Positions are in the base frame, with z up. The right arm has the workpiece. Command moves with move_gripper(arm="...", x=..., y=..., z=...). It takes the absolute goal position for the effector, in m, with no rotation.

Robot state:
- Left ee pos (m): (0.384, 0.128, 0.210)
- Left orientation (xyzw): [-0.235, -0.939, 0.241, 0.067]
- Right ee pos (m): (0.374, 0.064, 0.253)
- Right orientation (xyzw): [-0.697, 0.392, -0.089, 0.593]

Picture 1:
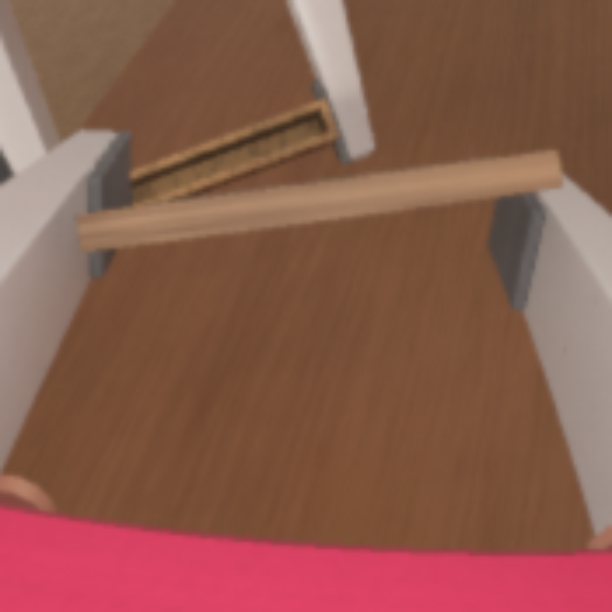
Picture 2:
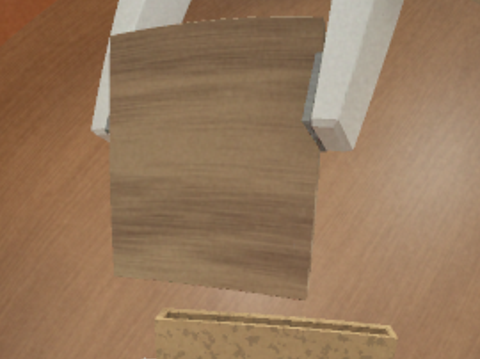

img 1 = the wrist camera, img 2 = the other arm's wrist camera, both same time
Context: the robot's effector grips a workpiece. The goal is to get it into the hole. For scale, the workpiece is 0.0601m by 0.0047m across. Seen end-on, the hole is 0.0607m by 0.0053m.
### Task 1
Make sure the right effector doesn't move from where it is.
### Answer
move_gripper(arm="right", x=0.374, y=0.064, z=0.253)
